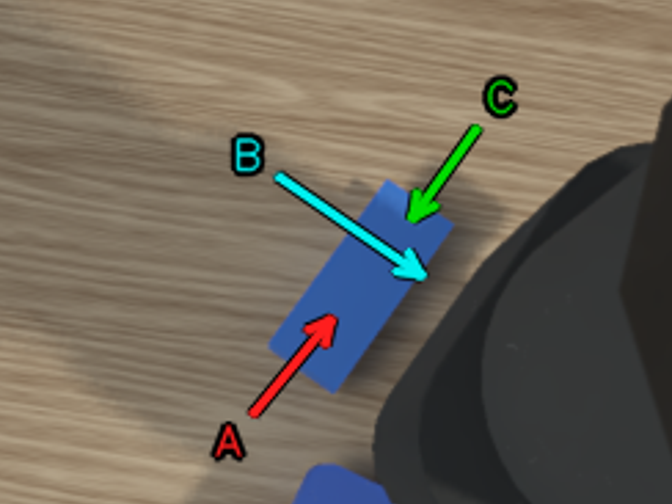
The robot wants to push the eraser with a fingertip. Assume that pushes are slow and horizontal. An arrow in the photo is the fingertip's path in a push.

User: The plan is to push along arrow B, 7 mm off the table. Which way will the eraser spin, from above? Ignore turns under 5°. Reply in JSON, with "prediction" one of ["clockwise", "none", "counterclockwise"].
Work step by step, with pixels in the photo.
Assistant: The push goes from (279, 177) to (420, 274).
In the photo, it goes mostly right.
The center of mass is at (359, 288).
The push's line passes above the center of mass.
Pushing right, above the center of mass, turns it clockwise.
Answer: {"prediction": "clockwise"}
